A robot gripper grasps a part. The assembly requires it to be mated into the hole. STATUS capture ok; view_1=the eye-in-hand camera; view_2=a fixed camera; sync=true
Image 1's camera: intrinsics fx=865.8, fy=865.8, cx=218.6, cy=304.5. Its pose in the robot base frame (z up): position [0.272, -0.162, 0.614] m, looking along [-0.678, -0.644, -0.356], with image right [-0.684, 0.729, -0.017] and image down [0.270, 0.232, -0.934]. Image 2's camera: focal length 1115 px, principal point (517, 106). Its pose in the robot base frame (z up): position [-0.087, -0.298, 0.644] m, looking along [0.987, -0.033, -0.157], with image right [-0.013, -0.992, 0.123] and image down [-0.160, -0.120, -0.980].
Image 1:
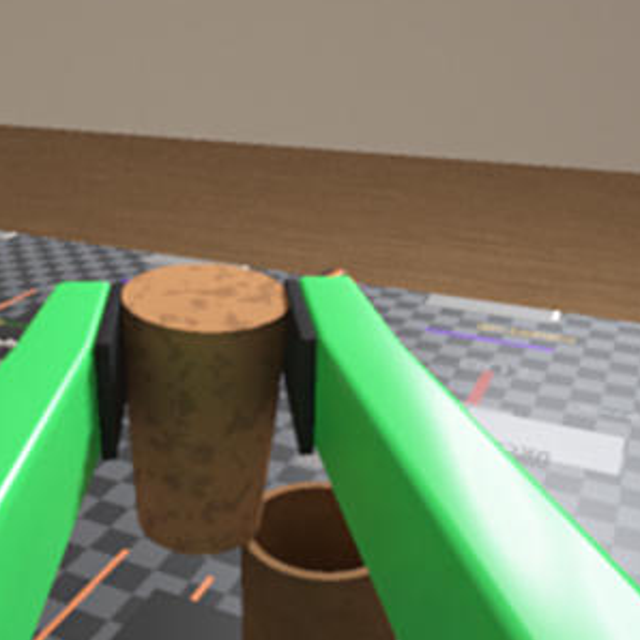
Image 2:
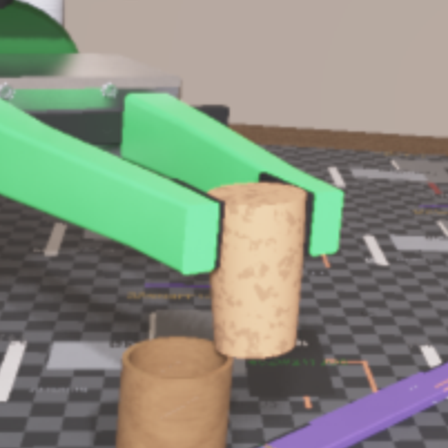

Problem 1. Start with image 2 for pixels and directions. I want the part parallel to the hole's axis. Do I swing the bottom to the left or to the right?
Left
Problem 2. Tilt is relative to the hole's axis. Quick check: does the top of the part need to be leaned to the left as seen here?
No.
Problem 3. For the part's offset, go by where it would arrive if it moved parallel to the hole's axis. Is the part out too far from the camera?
Yes
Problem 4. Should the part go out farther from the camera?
No
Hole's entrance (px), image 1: (322, 526)
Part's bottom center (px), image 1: (199, 514)
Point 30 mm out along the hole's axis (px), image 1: (327, 357)
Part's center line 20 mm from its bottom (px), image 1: (202, 409)
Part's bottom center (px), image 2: (255, 343)
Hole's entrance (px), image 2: (178, 357)
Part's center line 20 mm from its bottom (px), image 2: (256, 268)
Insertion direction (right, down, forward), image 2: [-0.12, 0.98, 0.16]
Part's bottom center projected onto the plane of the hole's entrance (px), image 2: (255, 346)
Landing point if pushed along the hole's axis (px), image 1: (199, 519)
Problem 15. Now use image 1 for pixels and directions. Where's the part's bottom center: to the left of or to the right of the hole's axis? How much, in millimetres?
20.0 mm left
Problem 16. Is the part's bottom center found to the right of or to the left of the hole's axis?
Left
